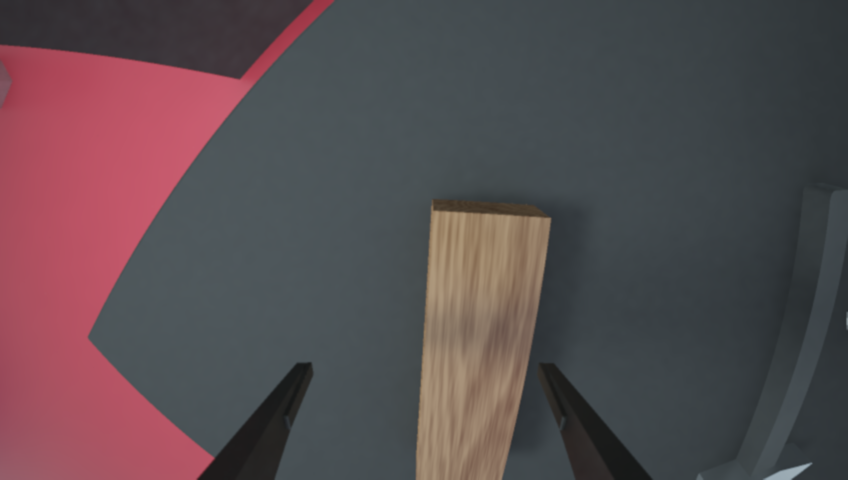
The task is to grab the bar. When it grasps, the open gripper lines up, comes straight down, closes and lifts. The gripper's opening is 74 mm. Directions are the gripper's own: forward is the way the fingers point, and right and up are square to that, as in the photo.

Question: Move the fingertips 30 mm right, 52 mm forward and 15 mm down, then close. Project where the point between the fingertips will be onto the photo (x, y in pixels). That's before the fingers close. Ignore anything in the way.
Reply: [492, 334]

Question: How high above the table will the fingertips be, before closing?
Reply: 3 mm

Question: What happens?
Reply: It's held firmly, and lifts cleanly.

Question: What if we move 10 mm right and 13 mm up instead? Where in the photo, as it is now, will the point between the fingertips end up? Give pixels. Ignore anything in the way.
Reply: [456, 337]
